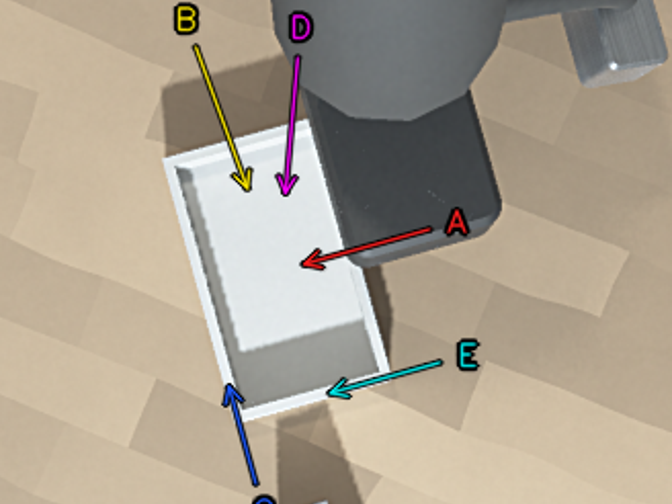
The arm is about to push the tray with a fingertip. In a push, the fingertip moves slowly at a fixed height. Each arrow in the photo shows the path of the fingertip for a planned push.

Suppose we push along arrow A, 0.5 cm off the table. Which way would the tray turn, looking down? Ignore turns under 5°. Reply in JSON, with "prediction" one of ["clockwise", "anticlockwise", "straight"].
{"prediction": "straight"}
